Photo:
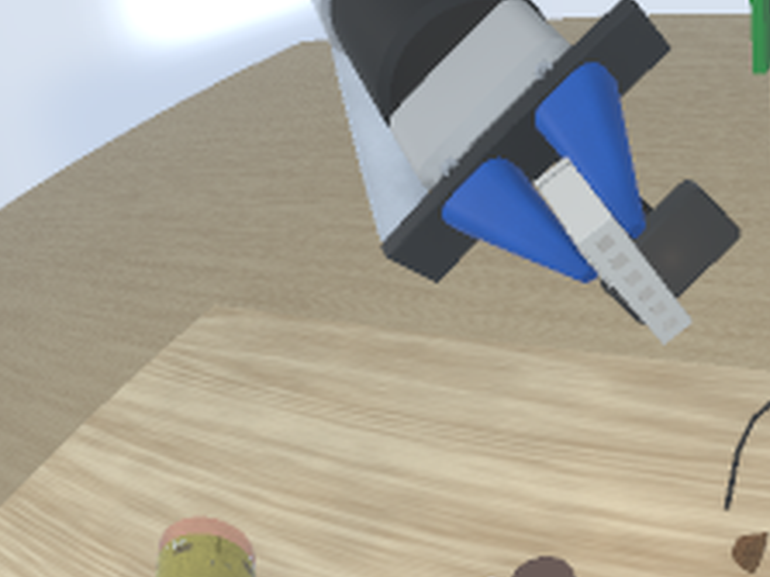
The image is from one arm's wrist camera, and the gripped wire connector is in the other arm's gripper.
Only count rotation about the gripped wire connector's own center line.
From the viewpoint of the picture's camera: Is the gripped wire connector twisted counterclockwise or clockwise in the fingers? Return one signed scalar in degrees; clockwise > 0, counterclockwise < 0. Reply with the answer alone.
8.5
